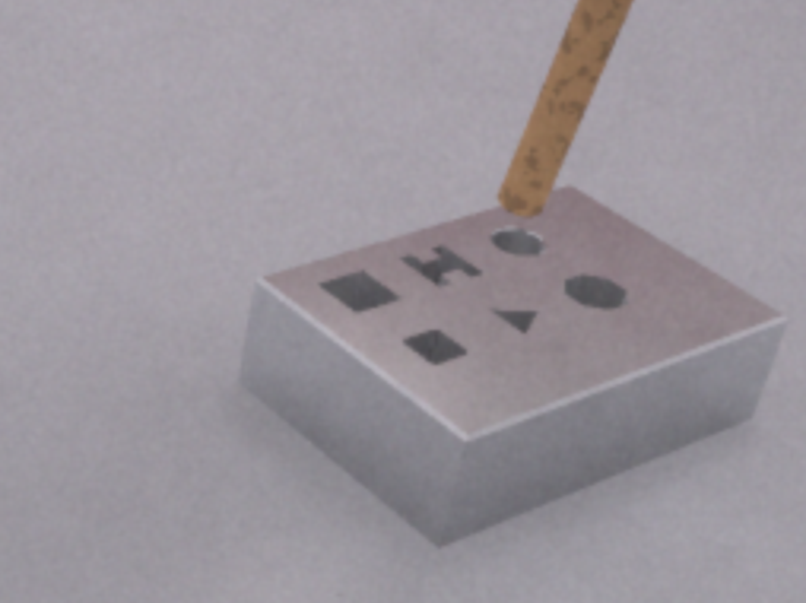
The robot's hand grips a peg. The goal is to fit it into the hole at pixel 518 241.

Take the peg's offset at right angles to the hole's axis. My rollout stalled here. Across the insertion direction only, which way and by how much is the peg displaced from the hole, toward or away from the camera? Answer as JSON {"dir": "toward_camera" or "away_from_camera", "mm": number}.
{"dir": "toward_camera", "mm": 42}
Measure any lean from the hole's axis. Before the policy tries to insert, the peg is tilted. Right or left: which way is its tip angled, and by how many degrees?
Left, 8 degrees
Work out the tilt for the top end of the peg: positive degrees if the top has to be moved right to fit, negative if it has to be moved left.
-8°
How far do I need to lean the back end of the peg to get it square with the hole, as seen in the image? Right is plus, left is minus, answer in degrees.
-8°
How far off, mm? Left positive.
1 mm
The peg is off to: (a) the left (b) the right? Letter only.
a
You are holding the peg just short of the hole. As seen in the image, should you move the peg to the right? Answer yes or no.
Yes
